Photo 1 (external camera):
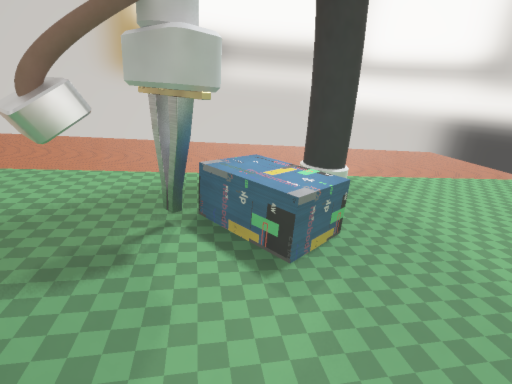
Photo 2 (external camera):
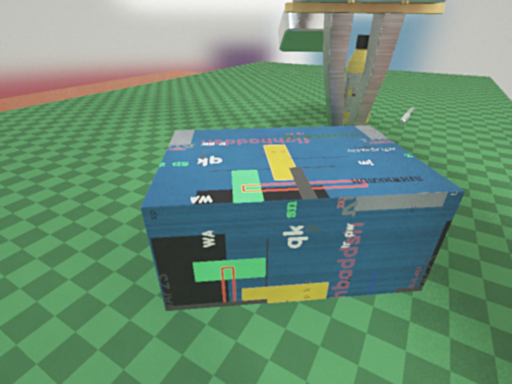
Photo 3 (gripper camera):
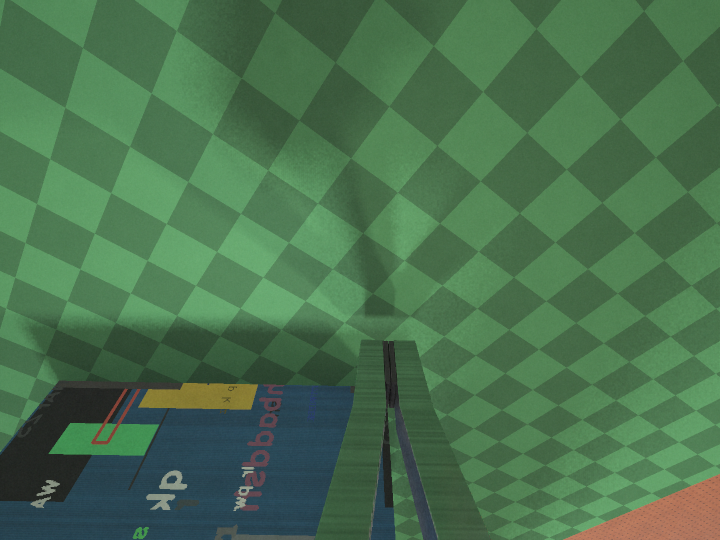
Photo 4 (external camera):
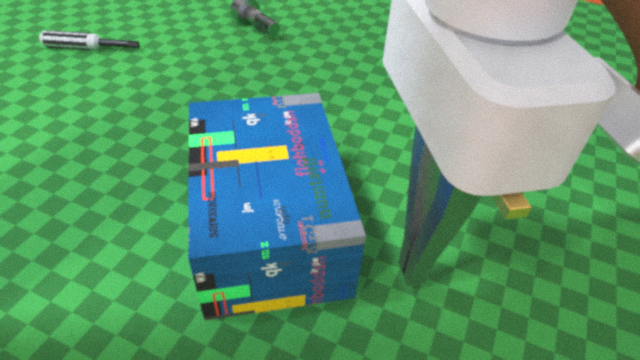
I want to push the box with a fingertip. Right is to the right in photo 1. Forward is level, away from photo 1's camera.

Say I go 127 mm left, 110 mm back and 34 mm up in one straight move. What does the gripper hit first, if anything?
Nothing
